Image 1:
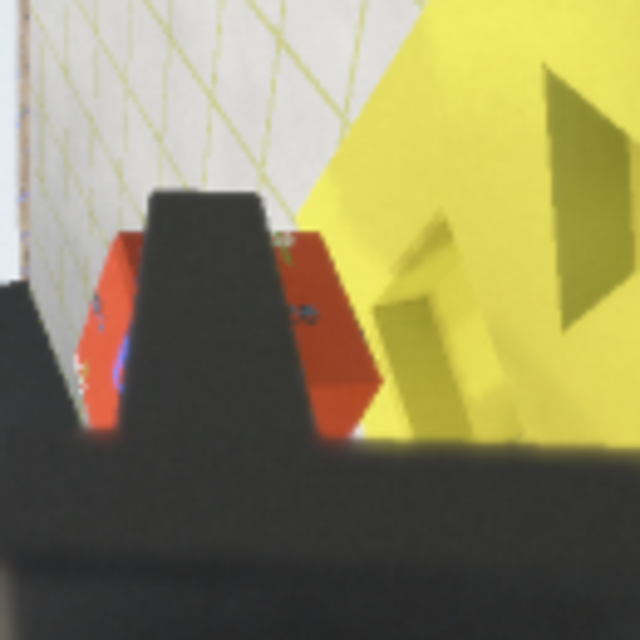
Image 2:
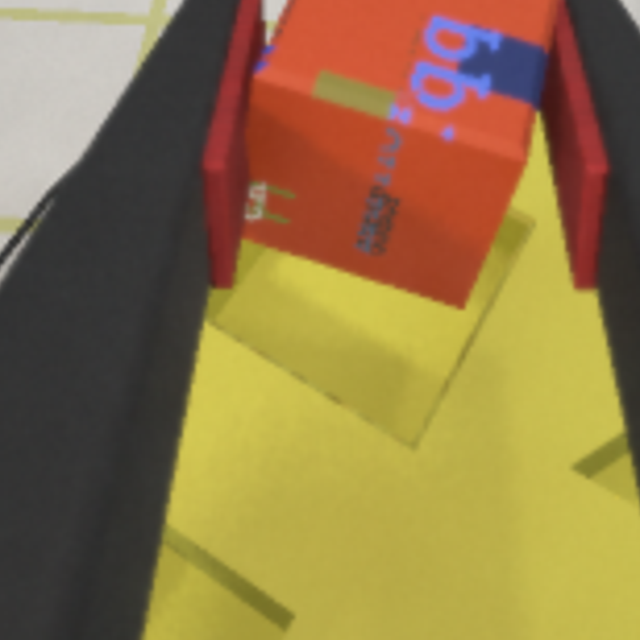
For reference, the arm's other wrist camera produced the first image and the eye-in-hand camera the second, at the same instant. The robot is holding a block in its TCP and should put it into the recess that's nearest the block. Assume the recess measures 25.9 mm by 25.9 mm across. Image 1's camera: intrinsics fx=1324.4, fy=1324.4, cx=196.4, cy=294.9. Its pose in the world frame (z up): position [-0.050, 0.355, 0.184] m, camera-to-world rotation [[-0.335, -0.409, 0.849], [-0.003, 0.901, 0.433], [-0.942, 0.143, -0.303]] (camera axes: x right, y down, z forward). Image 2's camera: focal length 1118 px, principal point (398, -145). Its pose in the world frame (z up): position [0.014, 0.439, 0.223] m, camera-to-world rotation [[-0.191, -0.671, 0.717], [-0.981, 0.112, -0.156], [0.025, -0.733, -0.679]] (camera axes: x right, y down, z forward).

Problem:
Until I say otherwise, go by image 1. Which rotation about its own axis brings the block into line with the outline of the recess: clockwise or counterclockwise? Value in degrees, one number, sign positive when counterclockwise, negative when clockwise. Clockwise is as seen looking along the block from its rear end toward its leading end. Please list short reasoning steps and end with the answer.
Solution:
Across its leading end, its midline runs from (296, 298) to (351, 437)
Matched to the recess, that would run from (305, 285) to (341, 448)
So it's rolled about 16° counterclockwise
=> -16

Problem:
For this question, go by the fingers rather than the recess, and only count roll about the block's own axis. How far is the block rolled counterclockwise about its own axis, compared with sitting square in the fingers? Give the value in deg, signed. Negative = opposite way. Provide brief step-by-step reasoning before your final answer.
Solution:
Across its leading end, its midline runs from (296, 298) to (351, 437)
Square in the fingers, that would run from (290, 313) to (358, 421)
So it's rolled about 14° clockwise
=> -14

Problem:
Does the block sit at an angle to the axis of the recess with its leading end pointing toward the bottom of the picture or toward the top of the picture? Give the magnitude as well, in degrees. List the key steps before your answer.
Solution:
Leading end at (322, 364)
20 mm back along its center line: (159, 372)
If it were straight, that would be at (157, 393)
The difference has a component of 20.7 px toward the top of the picture
At about 9.09 px/mm, that's 20.7 / 9.09 = 2.3 mm
Its rear end leans asin(2.3 / 20) = 7° that way, so its leading end points toward the bottom of the picture
=> 7° down

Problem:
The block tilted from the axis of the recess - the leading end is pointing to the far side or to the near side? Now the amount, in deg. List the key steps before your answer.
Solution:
Leading end at (322, 364)
20 mm back along its center line: (159, 372)
If it were straight, that would be at (157, 393)
The difference has a component of 3.9 px to the near side
At about 2.41 px/mm, that's 3.9 / 2.41 = 1.6 mm
Its rear end leans asin(1.6 / 20) = 5° that way, so its leading end points to the far side
=> 5° to the far side
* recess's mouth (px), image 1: (434, 362)
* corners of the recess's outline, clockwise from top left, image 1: (441, 214), (519, 429), (427, 497), (365, 307)
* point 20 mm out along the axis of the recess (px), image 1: (277, 390)
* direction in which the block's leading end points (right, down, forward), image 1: [0.93, -0.02, 0.37]
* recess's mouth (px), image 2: (365, 261)
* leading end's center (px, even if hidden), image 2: (376, 177)
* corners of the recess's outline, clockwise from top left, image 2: (327, 118), (529, 222), (411, 440), (190, 303)
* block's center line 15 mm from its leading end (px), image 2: (402, 86)
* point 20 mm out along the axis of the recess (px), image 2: (366, 158)
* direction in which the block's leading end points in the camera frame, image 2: [-0.16, 0.74, 0.66]
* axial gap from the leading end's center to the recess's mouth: 13.8 mm
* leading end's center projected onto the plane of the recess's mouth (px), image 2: (375, 246)
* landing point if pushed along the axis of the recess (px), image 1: (429, 346)

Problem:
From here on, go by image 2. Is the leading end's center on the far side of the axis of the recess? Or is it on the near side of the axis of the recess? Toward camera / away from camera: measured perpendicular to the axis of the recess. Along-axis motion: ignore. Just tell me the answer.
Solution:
far side
